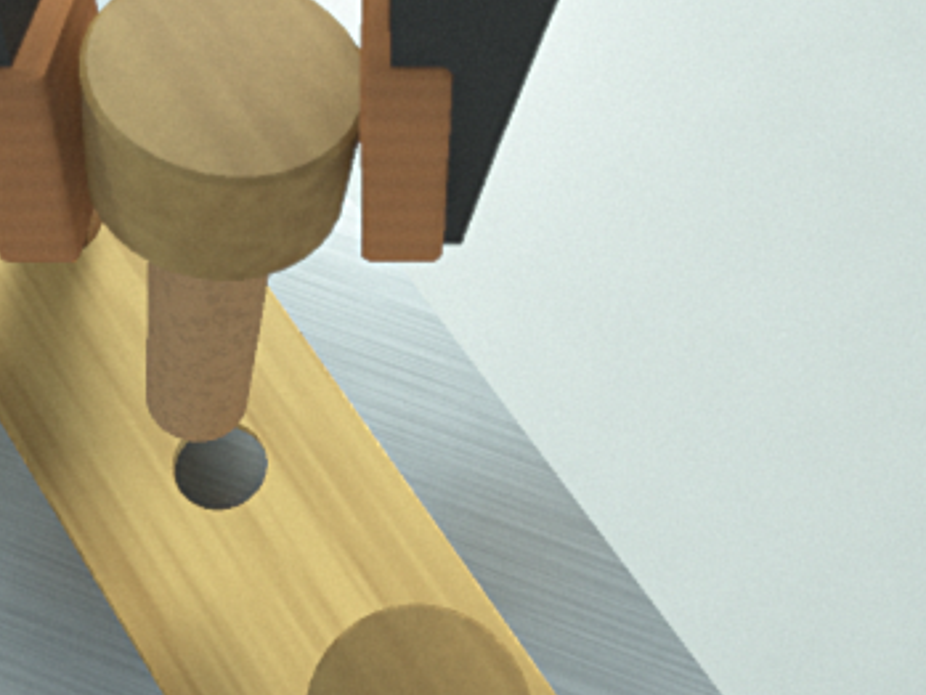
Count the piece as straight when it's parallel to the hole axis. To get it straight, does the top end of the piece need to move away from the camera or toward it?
Toward
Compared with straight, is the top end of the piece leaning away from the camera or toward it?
Away
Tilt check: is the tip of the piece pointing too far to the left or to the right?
left
